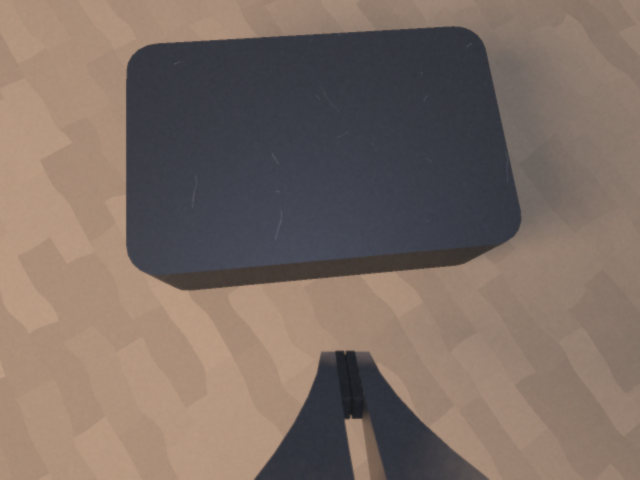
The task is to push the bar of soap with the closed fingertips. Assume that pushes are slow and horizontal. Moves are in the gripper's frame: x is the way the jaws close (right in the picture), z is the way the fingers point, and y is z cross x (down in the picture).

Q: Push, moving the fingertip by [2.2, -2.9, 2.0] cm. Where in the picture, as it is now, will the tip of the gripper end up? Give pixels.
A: [431, 213]

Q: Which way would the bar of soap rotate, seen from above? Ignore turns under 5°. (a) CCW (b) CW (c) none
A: a

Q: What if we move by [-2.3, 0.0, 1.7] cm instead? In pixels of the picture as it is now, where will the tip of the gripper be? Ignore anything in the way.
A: [251, 321]

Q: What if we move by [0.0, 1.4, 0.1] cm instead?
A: [341, 405]
